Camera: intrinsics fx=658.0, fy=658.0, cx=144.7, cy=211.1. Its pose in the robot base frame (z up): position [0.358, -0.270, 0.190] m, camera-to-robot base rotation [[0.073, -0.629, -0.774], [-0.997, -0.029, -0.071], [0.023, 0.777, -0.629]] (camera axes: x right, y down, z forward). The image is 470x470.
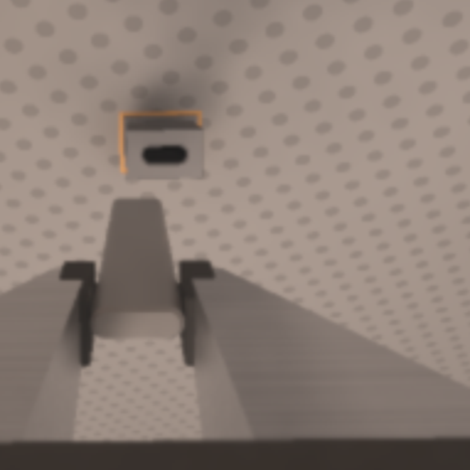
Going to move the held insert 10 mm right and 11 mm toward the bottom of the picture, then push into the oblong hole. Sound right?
Not yet. That move goes the wrong way. Move the held insert 10 mm right and 11 mm toward the top of the picture. Then guide it straight in.
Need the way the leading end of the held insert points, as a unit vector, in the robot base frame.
[-0.63, -0.05, -0.78]
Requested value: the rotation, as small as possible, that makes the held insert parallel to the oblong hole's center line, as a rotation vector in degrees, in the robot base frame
[0, 0, 0]
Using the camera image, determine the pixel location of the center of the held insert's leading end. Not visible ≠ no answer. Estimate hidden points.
(137, 206)
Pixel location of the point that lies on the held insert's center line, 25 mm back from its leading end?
(137, 226)
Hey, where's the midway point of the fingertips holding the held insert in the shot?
(137, 291)
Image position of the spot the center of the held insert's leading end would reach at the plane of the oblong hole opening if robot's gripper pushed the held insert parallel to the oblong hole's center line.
(137, 185)
